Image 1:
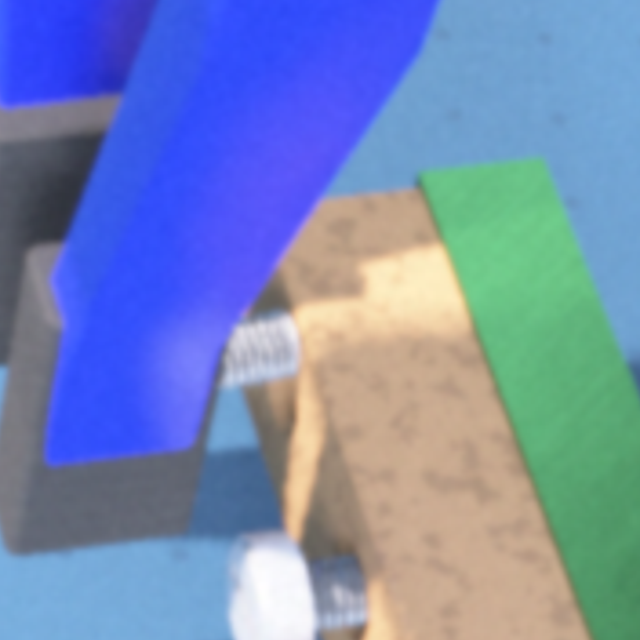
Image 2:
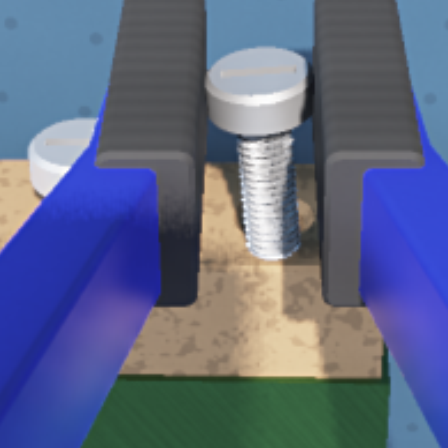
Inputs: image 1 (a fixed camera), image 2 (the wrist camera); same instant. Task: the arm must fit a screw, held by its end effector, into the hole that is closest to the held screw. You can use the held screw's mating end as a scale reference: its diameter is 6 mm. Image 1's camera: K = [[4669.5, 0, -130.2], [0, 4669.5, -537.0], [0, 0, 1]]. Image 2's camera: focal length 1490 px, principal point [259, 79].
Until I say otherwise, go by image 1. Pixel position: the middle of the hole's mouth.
[282, 385]
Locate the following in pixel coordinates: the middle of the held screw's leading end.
[288, 342]
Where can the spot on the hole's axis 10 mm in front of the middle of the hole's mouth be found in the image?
[174, 399]
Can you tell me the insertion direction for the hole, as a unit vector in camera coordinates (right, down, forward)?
[0.97, -0.08, 0.22]
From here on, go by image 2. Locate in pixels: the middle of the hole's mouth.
[273, 216]
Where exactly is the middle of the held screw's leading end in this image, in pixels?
[274, 245]
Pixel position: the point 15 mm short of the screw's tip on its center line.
[263, 128]
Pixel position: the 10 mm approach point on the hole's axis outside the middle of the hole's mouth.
[273, 140]
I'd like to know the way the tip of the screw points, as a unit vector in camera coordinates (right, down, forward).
[0.08, 0.87, 0.49]
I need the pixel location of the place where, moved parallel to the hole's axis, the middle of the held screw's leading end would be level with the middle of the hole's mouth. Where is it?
[274, 247]
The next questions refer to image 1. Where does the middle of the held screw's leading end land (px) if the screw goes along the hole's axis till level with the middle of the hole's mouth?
[292, 342]
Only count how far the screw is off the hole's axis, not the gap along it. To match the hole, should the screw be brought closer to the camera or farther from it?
Farther
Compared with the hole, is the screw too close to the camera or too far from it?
Too close
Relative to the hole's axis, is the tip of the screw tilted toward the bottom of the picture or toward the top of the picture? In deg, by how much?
up, 3°
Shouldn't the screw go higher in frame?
No
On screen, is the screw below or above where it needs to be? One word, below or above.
above
